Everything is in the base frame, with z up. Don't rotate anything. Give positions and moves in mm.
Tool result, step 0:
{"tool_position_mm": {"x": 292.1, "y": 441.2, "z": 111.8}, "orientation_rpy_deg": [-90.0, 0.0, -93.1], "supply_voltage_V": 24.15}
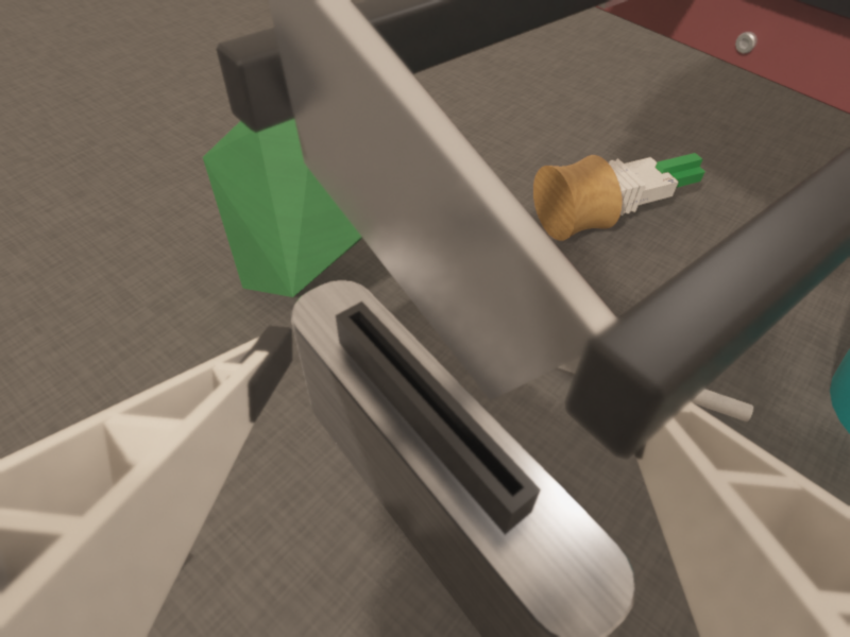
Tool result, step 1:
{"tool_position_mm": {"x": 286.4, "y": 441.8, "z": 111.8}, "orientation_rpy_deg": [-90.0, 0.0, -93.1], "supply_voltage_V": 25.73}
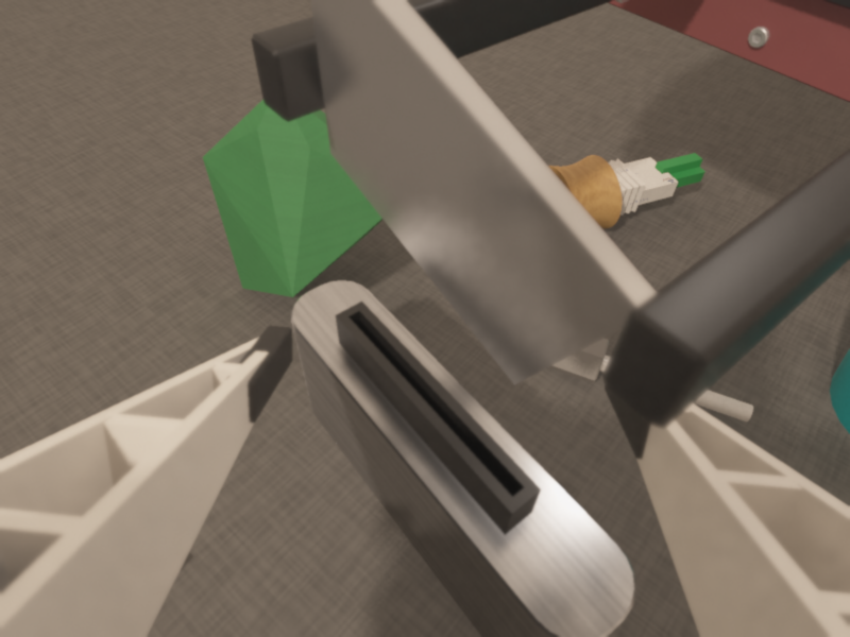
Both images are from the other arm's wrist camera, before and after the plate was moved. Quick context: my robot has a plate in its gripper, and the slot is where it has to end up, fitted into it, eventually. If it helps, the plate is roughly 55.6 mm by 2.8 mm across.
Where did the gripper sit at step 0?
{"x": 292.1, "y": 441.2, "z": 111.8}
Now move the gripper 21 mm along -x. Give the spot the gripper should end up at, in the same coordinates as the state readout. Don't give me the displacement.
{"x": 265.4, "y": 441.8, "z": 111.8}
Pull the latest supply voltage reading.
25.73 V
